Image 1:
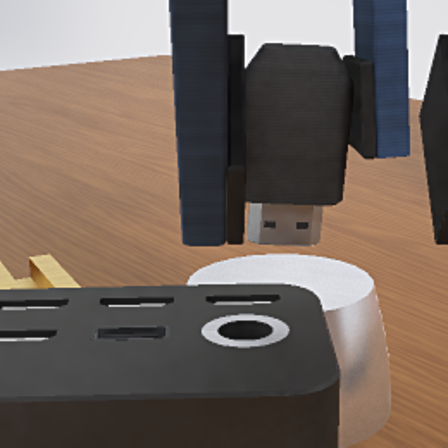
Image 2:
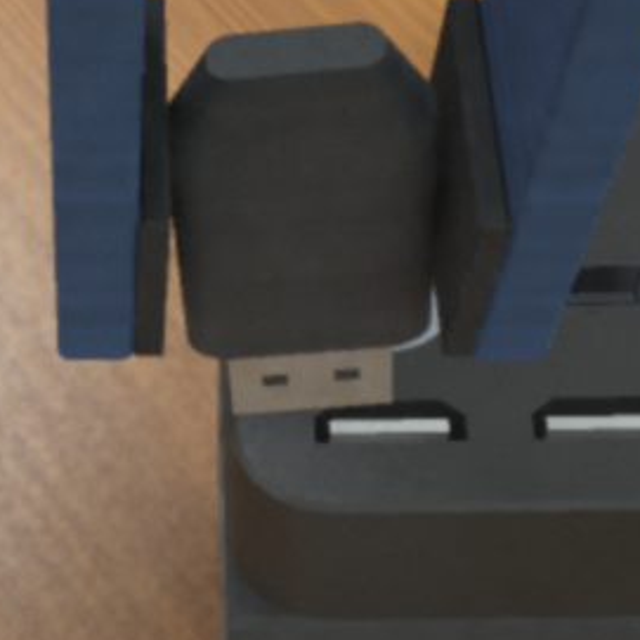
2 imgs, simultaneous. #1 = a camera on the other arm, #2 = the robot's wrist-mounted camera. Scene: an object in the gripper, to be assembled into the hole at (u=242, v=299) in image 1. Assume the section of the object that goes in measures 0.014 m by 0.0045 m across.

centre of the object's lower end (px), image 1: (283, 241)
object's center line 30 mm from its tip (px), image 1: (296, 87)
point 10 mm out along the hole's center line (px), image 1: (242, 250)
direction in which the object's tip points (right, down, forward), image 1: [-0.05, 0.89, 0.45]
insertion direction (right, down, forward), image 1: [0.02, 0.93, 0.37]
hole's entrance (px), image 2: (389, 421)
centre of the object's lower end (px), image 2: (310, 391)
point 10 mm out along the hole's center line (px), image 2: (398, 354)
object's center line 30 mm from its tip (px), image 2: (298, 126)
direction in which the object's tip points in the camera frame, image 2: [0.12, 0.62, 0.77]
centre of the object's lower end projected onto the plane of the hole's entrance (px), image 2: (305, 457)
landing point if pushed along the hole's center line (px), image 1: (283, 291)
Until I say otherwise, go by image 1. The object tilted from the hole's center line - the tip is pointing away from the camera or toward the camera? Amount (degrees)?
away, 5°
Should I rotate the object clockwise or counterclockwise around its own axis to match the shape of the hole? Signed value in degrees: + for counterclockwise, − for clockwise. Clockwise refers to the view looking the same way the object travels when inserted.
-1
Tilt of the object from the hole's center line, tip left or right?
left
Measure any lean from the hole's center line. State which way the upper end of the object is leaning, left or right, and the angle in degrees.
Right, 4 degrees
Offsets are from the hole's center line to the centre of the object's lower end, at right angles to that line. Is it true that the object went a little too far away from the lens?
Yes
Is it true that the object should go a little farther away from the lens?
No
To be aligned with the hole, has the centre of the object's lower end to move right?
no
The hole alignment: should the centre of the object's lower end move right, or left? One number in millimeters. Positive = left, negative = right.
7.9
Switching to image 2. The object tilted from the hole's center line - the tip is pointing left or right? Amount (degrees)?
right, 5°
